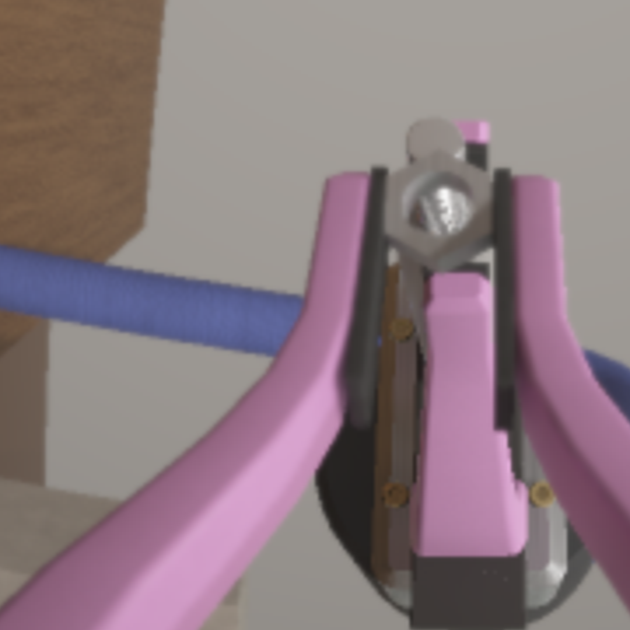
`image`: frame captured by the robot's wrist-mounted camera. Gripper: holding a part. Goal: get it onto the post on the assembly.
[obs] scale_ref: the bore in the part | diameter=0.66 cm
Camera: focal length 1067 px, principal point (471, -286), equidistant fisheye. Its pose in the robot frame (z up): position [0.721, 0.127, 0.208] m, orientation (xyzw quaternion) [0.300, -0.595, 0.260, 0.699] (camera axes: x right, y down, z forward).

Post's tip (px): (434, 141)
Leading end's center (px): (443, 221)
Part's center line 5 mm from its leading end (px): (438, 204)
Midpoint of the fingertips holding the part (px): (442, 193)
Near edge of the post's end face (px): (437, 168)
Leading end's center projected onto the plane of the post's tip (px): (443, 223)
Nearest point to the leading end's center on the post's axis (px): (434, 139)

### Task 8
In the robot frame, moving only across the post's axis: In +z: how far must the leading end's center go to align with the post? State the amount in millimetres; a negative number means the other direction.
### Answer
-0.9

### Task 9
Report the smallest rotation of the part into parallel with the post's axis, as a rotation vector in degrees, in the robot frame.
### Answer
[0, -3, -1]

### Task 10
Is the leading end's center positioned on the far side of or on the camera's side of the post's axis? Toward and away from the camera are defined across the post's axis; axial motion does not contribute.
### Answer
Camera's side

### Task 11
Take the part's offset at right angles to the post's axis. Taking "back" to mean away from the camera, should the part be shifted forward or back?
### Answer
back

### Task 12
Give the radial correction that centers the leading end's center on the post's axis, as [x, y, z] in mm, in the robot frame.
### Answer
[-0.2, -8.7, -0.9]

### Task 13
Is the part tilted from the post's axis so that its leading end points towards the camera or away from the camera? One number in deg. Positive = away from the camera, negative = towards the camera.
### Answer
+0.6

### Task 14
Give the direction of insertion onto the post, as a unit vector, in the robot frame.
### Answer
[-0.99, 0.00, 0.17]
